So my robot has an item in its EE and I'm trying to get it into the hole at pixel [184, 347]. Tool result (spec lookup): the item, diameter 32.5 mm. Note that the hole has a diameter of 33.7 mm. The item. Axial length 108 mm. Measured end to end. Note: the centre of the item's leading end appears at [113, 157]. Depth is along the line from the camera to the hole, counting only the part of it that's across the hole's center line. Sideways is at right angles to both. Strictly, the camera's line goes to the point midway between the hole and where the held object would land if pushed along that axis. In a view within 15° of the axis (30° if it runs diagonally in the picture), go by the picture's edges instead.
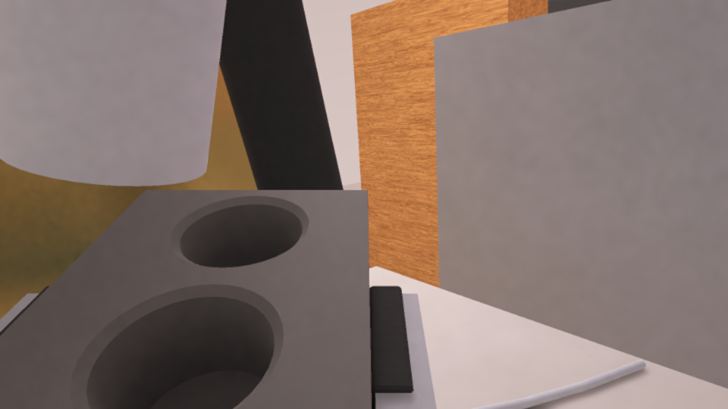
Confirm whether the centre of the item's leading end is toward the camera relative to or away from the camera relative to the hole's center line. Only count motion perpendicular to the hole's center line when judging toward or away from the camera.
away

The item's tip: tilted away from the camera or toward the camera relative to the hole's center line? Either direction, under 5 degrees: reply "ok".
ok

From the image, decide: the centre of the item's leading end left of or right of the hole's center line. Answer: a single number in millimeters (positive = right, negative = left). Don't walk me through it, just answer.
-2.3

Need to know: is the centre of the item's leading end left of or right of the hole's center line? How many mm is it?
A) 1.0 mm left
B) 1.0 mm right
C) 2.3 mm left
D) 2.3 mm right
C

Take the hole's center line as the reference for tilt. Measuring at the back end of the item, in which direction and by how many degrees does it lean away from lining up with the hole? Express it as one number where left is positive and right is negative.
-16.8°

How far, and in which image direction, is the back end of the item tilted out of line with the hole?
16.8° to the right

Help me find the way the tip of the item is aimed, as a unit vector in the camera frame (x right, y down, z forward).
[-0.22, 0.93, 0.28]

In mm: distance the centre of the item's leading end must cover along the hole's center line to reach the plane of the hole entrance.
33.3 mm

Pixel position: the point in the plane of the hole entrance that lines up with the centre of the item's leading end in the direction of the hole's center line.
[155, 296]

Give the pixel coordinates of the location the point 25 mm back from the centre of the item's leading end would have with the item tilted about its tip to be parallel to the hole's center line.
[67, 8]

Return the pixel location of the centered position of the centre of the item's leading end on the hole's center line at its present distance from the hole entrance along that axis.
[140, 193]

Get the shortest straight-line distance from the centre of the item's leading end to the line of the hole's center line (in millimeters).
18.5 mm
